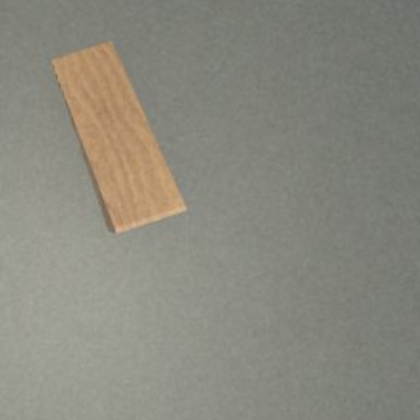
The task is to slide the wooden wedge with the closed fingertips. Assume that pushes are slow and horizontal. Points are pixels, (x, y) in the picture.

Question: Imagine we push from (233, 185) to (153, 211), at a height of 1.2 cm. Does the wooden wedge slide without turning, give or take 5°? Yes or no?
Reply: No
